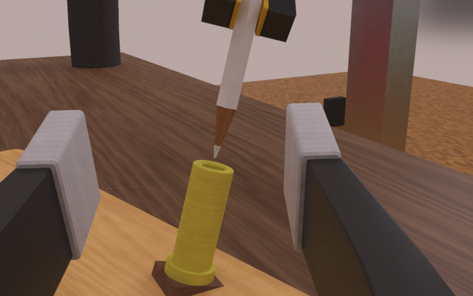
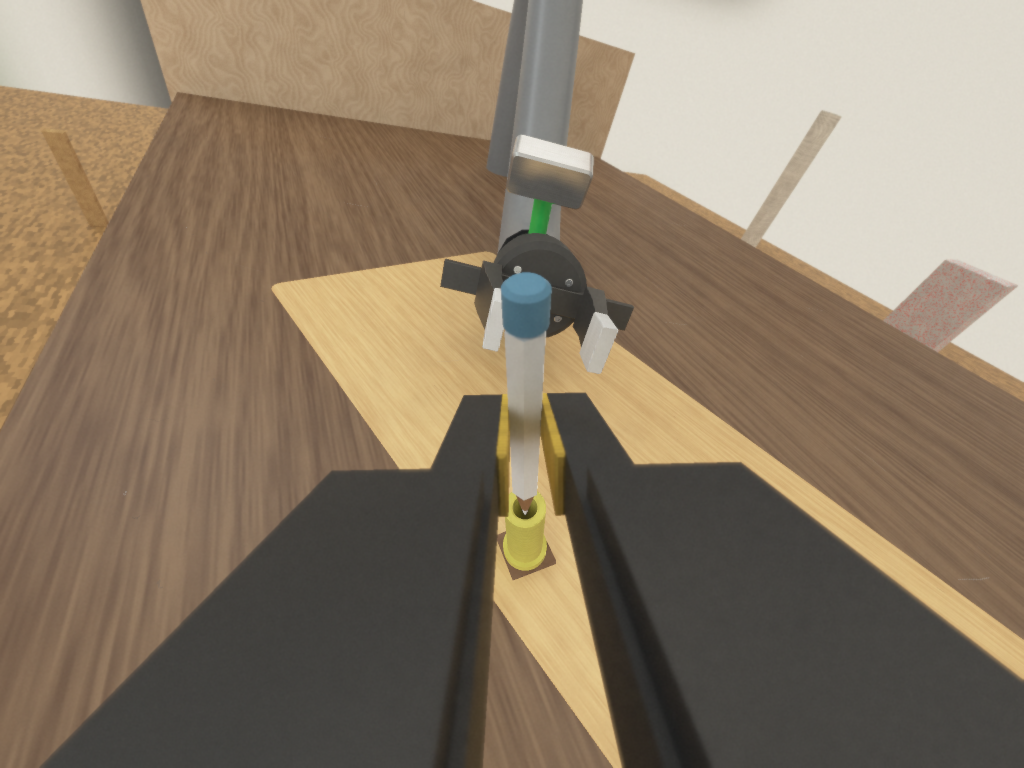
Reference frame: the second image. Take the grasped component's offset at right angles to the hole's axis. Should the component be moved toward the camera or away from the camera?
away from the camera
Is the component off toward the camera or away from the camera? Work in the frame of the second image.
toward the camera
